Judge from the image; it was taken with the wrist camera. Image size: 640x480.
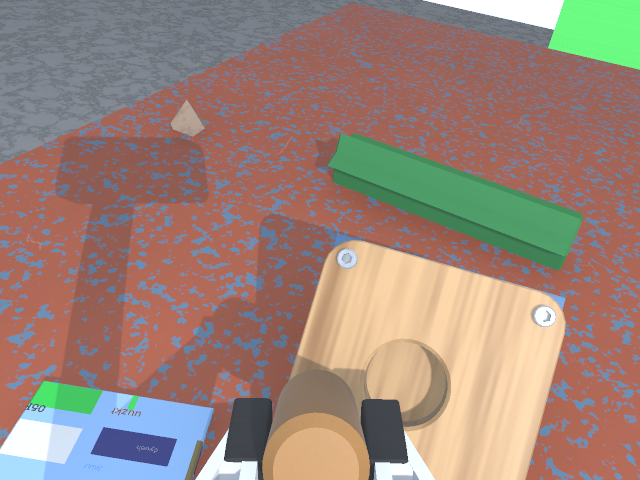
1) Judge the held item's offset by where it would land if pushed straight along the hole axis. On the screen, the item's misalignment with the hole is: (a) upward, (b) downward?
(b) downward
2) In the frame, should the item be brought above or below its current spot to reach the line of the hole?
Above
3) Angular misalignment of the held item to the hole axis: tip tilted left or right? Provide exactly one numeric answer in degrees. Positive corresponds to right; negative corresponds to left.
-9
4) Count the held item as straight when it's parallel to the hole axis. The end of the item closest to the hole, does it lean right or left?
It leans left.
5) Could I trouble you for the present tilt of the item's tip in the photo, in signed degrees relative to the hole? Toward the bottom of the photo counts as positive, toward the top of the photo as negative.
-6°
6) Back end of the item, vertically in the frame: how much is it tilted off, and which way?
6°, down
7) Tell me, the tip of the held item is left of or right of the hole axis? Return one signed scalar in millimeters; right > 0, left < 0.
-21.2
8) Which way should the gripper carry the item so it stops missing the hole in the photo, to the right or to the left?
It should carry it to the right.
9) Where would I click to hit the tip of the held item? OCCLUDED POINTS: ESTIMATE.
(316, 406)
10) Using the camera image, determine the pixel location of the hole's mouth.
(405, 384)
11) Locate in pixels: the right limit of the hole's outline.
(447, 385)
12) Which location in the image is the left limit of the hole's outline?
(363, 383)
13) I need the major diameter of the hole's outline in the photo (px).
86 px
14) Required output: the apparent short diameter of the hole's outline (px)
82 px
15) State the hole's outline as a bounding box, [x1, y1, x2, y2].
[363, 342, 447, 427]
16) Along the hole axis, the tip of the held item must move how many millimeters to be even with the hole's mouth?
Unclear when looking along the axis: probably 0 to 12 mm. A side view would settle it.
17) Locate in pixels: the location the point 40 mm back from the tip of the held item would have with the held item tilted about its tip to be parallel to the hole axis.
(278, 440)
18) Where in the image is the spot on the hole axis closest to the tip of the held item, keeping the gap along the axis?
(404, 385)
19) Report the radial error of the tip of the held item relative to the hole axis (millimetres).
21.9 mm
